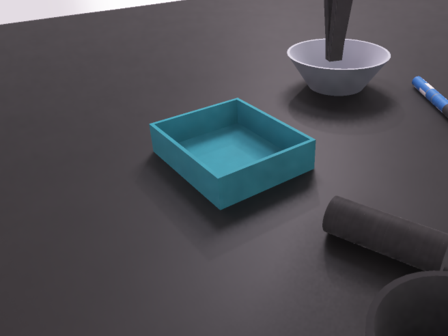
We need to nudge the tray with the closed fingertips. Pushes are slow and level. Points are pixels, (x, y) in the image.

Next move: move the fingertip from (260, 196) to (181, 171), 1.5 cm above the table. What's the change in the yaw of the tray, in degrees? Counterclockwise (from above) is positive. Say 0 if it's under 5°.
-35
